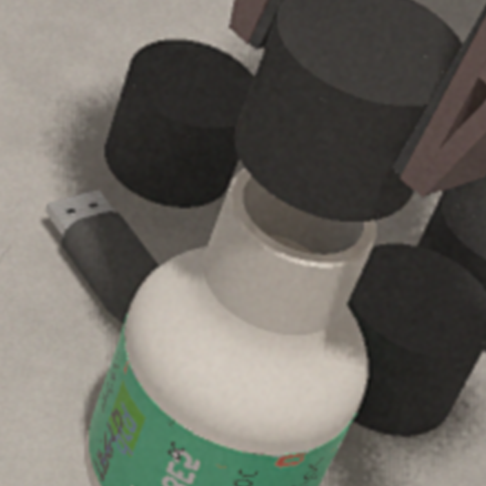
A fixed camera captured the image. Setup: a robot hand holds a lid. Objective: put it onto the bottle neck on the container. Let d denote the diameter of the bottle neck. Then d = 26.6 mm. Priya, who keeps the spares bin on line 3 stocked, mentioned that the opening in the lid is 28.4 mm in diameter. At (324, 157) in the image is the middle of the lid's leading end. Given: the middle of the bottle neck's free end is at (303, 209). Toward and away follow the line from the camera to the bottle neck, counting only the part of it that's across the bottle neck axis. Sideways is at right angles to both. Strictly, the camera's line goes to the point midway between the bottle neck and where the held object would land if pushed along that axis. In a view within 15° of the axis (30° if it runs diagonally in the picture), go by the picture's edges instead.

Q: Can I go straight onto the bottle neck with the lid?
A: Yes. It's lined up and straight, so guide it straight on.
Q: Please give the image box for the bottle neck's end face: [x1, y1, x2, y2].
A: [232, 159, 374, 262]
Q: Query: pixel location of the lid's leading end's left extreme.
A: (237, 122)
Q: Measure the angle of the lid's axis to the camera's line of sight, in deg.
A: 51°
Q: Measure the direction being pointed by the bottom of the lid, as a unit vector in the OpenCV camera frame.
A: [-0.14, 0.76, 0.64]
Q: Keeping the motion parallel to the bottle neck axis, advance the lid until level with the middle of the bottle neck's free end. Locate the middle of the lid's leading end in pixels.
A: (302, 209)
